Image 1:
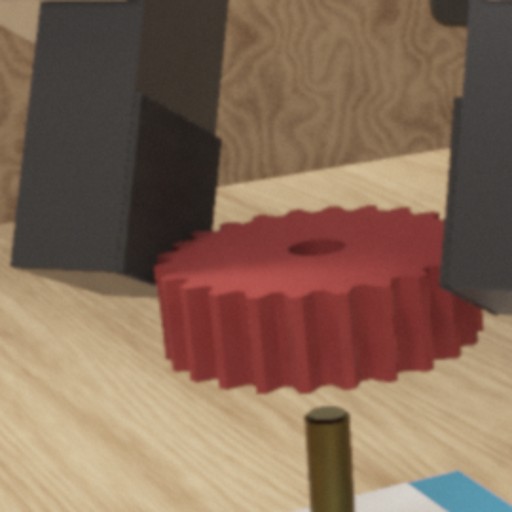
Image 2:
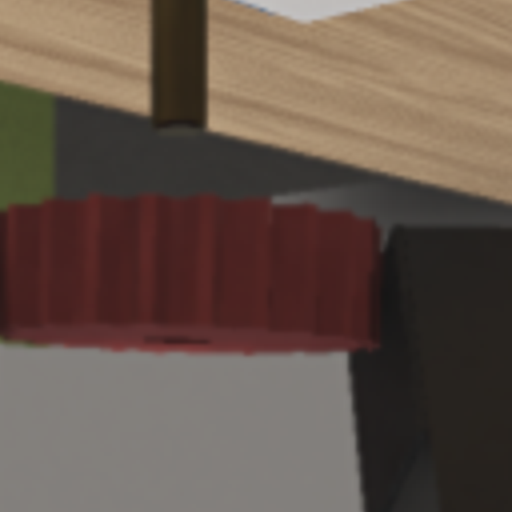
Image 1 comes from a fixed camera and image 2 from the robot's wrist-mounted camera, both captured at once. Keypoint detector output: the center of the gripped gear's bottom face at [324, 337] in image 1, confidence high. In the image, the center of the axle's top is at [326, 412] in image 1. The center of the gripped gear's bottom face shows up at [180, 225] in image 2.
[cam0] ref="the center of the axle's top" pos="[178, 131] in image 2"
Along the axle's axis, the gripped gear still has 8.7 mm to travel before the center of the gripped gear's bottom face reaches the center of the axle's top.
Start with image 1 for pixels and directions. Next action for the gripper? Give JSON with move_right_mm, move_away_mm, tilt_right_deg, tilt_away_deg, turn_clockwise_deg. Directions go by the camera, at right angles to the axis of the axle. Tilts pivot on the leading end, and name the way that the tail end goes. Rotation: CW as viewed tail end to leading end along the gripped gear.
{"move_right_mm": -0.3, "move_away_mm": -0.4, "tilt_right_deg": 2, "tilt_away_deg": 0, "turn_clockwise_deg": 0}
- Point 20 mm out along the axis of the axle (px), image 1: [316, 239]
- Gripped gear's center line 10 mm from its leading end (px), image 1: [316, 250]
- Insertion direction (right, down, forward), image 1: [0.05, 0.96, 0.26]
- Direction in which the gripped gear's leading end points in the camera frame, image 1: [0.08, 0.96, 0.27]
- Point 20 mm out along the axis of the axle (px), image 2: [178, 353]
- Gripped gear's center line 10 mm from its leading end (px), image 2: [177, 337]
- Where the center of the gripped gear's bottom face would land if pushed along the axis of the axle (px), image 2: [180, 130]
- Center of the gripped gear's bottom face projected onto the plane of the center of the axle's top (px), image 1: [329, 410]

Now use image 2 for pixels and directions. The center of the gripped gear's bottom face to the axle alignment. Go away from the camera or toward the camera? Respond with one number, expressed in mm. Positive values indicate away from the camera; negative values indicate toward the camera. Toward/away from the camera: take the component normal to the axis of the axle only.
0.5
